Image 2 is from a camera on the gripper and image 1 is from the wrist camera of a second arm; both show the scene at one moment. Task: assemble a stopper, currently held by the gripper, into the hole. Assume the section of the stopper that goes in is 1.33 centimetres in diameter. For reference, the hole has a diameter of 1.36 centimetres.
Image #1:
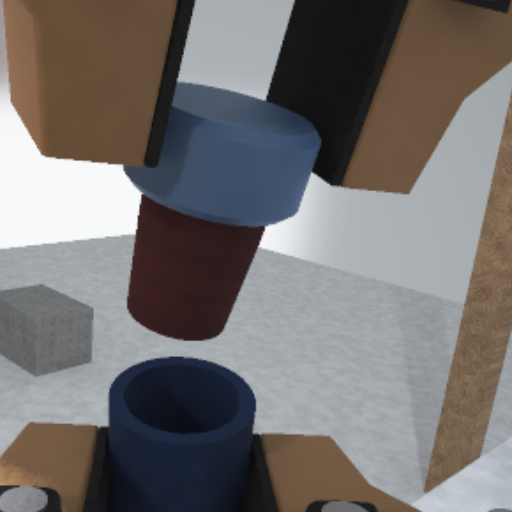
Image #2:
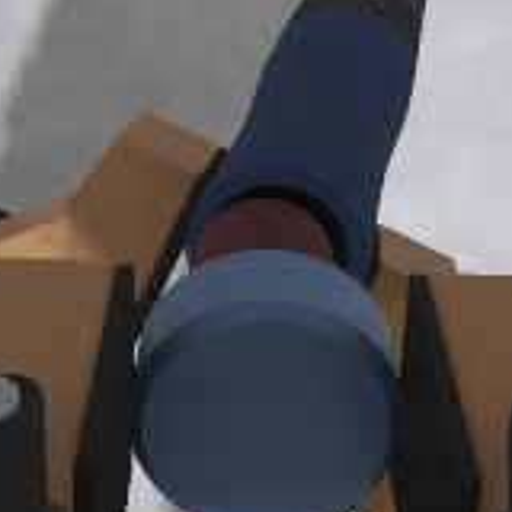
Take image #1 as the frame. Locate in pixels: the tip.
[176, 313]

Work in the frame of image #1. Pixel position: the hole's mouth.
[182, 396]

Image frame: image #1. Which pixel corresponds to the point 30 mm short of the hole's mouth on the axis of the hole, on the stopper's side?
[199, 139]

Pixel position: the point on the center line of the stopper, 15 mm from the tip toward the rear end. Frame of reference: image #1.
[209, 189]

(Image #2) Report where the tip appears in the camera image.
[263, 259]

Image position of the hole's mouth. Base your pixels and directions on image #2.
[276, 253]

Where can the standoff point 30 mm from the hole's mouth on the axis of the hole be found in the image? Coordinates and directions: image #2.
[213, 427]

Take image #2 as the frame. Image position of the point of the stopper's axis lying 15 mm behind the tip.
[265, 358]

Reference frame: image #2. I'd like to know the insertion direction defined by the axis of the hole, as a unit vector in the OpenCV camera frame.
[0.14, -0.27, 0.95]

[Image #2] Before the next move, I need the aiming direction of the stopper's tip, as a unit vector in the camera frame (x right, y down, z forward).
[-0.02, -0.34, 0.94]

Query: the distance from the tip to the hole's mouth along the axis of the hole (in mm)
9

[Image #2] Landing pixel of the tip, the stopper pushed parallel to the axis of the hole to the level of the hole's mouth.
[279, 219]

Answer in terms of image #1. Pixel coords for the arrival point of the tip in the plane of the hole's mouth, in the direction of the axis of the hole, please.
[172, 380]

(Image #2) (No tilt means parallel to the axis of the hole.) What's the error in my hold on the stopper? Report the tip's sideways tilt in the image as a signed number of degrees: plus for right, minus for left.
-10°

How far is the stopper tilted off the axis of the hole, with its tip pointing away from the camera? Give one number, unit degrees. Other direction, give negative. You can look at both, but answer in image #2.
-1

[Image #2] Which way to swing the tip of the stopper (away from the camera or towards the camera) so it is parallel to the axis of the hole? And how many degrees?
1° away

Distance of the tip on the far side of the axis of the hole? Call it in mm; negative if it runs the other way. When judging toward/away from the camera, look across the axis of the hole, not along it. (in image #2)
-3
